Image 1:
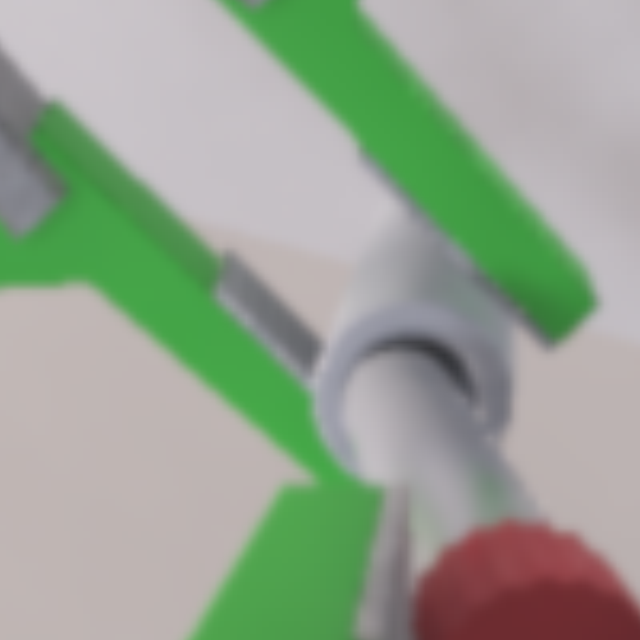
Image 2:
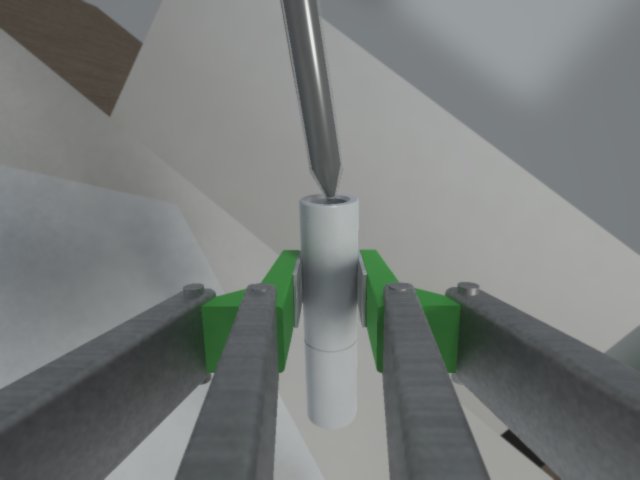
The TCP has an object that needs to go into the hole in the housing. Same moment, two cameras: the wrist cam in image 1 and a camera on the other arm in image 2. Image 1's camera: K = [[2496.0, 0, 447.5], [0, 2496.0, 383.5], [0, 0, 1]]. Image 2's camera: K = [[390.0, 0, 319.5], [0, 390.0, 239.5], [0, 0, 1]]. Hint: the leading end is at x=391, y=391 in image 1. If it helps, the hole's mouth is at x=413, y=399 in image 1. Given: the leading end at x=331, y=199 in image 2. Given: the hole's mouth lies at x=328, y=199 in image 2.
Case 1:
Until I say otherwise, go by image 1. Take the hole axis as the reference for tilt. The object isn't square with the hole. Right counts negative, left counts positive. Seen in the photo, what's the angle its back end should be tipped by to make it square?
7°

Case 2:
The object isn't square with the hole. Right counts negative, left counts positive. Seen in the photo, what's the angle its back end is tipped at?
-7°

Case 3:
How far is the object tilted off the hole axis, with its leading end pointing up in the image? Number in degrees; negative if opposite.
-4

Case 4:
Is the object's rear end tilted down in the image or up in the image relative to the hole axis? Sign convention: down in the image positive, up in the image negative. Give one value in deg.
-4
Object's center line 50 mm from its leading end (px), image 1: x=446, y=496
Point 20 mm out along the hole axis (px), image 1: x=402, y=454
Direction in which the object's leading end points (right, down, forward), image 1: [-0.10, -0.14, 0.98]
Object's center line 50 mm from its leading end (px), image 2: x=301, y=13
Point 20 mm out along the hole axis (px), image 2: x=327, y=130
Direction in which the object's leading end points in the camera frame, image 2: [0.16, 0.95, 0.28]
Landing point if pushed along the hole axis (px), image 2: x=331, y=200
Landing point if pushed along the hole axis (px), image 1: x=391, y=390

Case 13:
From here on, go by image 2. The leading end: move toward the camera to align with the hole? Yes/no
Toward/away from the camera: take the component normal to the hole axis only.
No

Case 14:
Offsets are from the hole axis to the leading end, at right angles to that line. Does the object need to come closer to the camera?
No.
